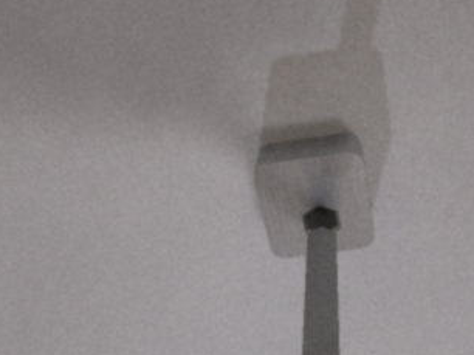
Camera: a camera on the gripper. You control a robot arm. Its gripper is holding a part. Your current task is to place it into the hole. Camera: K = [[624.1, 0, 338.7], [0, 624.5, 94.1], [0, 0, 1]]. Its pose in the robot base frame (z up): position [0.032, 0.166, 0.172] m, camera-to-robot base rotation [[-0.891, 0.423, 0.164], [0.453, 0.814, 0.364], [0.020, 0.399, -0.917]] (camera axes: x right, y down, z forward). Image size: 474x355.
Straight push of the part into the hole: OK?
Not yet. Roll the part 9° counterclockwise, as seen from its back end. Then slide it straight in.
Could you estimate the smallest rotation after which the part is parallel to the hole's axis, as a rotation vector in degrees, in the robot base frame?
[0, 0, 0]
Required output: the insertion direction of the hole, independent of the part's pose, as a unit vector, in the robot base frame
[0.00, 0.00, -1.00]
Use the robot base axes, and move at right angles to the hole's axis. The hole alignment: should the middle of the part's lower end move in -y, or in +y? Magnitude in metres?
0.0000 m
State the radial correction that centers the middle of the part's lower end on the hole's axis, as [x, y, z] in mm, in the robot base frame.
[0.2, 0.0, 0.0]
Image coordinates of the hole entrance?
(321, 222)
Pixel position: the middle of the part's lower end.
(321, 239)
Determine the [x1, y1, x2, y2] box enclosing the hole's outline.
[305, 208, 337, 235]
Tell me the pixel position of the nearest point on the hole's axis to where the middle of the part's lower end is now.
(321, 239)
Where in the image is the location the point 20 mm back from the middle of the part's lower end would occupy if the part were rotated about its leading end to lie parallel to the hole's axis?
(321, 285)
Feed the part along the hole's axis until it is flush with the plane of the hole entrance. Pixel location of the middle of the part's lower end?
(322, 221)
